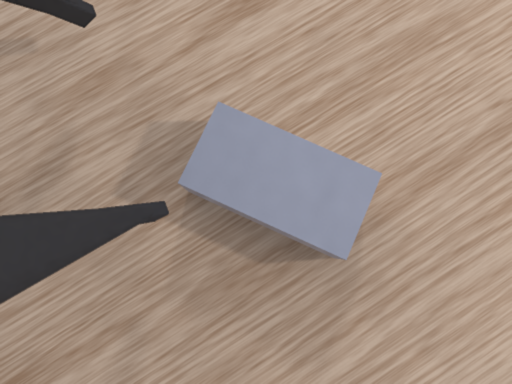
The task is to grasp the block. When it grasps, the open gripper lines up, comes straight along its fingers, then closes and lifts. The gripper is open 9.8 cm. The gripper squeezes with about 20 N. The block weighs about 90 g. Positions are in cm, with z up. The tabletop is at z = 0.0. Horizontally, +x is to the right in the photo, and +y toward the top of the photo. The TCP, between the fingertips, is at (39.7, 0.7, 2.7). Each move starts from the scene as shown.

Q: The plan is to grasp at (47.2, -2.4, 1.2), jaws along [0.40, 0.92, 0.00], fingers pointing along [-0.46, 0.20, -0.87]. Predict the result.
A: It's held firmly, and lifts cleanly.

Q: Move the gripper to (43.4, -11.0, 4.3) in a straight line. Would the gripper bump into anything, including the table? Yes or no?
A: No

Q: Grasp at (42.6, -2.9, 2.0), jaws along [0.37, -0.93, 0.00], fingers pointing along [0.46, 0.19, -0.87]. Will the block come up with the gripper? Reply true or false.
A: false

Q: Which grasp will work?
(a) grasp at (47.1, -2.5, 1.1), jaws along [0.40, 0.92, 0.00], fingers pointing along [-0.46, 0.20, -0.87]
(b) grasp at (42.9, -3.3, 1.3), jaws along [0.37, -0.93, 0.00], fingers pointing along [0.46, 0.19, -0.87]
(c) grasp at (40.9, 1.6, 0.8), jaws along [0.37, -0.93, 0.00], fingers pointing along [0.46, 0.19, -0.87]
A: (a)

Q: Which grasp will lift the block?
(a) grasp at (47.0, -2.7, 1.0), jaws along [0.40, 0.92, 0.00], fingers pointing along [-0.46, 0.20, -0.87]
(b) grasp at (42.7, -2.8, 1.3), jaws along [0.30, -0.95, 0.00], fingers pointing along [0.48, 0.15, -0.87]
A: (a)

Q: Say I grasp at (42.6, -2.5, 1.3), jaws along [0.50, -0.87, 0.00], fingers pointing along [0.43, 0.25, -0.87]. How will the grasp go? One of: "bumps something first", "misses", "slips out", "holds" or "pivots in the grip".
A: slips out

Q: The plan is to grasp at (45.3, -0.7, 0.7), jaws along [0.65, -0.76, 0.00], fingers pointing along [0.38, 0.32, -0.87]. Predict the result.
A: A finger hits the block on the way in.

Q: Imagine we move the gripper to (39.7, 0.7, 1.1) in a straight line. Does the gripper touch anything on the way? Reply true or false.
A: false

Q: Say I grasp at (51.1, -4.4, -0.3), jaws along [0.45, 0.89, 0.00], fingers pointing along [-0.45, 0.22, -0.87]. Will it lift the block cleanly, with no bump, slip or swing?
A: No
